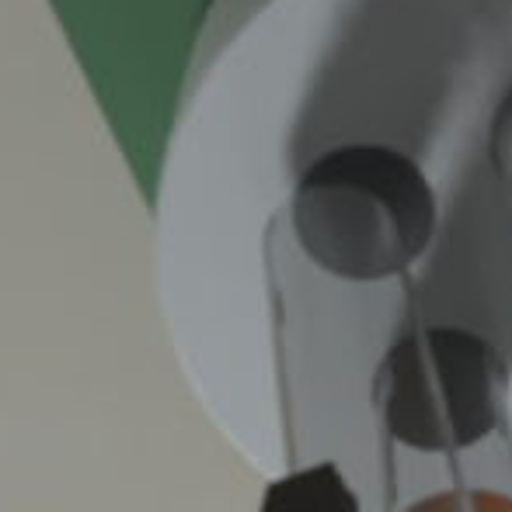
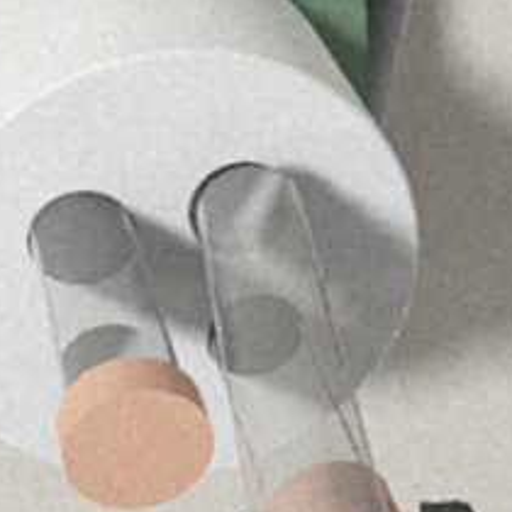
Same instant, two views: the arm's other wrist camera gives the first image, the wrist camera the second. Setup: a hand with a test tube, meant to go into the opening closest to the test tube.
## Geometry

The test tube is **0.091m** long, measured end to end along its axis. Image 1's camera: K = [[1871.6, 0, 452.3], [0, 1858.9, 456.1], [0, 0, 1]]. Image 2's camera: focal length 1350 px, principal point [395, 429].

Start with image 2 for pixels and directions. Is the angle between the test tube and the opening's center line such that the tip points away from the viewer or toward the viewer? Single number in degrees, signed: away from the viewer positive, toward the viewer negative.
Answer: -0.2
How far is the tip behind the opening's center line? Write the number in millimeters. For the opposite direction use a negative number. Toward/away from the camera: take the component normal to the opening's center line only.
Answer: -4
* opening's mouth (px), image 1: [364, 213]
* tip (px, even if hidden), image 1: [330, 245]
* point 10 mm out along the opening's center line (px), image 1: [366, 243]
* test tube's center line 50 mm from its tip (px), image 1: [375, 483]
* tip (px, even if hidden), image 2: [249, 208]
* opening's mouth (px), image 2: [240, 209]
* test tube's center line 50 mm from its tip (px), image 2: [299, 433]
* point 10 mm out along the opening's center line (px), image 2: [255, 243]
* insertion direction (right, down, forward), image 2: [-0.30, -0.61, 0.73]
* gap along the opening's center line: 7 mm
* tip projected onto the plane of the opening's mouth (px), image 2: [239, 185]
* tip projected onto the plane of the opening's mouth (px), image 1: [330, 225]
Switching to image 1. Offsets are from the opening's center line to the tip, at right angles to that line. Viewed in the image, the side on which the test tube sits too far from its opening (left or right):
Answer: Left
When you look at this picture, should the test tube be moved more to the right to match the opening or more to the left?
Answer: right
